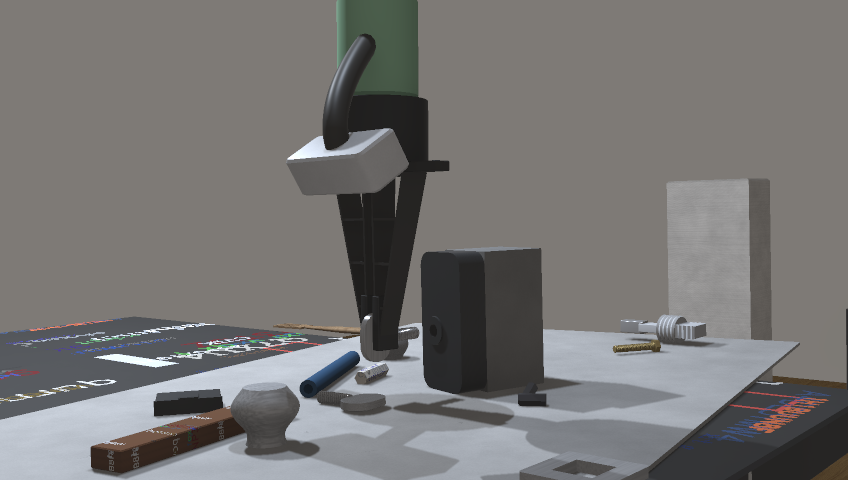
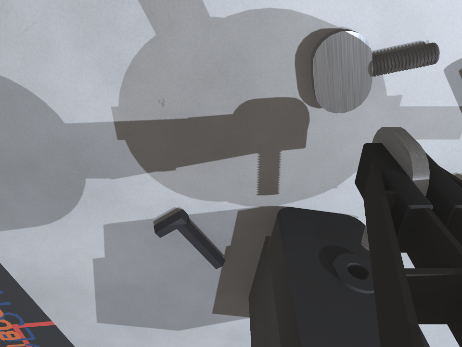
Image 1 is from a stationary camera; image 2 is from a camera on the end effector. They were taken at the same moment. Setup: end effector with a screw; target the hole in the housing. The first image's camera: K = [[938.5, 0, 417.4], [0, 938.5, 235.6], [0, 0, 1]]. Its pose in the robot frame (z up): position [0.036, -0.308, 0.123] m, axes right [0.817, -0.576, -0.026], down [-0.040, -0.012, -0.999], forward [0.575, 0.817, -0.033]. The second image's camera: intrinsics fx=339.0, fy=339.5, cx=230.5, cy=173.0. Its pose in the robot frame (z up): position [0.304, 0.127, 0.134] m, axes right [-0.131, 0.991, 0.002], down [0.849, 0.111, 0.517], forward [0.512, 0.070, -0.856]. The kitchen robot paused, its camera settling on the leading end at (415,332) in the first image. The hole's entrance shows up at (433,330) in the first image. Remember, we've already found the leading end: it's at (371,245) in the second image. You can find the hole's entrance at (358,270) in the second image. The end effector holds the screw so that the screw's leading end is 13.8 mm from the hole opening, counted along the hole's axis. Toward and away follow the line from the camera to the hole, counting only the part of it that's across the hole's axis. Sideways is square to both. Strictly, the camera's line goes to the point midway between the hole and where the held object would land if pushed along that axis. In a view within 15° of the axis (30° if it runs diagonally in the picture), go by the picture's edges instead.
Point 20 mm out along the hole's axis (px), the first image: (407,333)
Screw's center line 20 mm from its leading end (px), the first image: (392,335)
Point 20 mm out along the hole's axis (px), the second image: (377,232)
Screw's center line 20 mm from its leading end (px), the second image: (384,202)
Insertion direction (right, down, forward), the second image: [-0.16, 0.84, 0.51]
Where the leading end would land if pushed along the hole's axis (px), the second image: (358,271)
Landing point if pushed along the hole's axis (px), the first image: (433,330)
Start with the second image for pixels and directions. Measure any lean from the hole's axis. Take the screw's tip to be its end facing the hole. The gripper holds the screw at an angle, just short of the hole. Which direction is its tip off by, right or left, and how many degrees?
Right, 7 degrees
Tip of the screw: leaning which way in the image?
Right
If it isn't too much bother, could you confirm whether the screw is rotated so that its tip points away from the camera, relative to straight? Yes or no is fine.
Yes
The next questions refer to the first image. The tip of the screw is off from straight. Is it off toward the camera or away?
away
